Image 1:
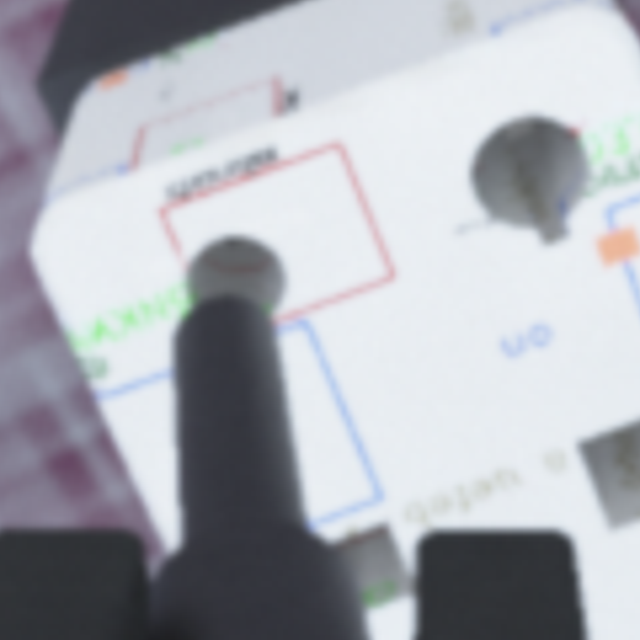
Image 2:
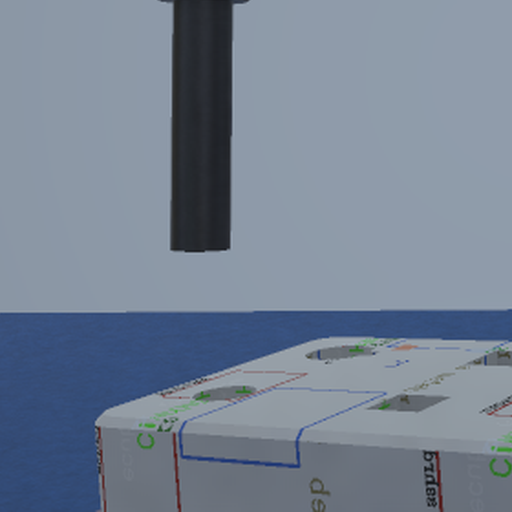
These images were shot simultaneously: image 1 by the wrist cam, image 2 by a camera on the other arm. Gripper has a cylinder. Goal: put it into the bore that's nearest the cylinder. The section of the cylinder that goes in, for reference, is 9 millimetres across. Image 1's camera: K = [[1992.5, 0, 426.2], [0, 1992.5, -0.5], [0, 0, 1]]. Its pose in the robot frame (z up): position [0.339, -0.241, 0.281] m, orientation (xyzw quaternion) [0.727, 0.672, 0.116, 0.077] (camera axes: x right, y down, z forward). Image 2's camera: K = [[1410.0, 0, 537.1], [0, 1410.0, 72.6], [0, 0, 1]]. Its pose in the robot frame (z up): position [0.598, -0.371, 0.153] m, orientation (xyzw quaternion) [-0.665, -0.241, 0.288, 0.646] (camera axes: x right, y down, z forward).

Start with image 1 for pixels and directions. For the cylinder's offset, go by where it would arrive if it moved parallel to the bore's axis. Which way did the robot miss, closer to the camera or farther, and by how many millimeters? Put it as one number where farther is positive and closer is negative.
-3.9 mm
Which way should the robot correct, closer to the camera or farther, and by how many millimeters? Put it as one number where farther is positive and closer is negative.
+3.9 mm
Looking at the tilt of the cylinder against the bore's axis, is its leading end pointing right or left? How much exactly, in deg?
5 degrees left
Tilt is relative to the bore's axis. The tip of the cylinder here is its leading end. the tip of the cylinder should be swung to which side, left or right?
right
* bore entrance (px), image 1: (236, 282)
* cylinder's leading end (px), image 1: (225, 344)
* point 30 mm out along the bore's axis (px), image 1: (225, 436)
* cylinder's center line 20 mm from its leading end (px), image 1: (238, 469)
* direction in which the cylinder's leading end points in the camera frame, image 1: [-0.14, -0.29, 0.95]
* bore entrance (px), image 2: (224, 393)
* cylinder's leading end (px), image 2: (200, 249)
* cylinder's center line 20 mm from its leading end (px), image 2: (201, 118)
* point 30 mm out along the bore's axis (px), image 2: (210, 195)
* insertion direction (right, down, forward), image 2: [0.07, 1.00, 0.00]
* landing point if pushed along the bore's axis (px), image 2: (210, 390)
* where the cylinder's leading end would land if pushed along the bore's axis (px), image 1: (232, 243)
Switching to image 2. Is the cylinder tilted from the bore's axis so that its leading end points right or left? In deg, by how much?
5 degrees left
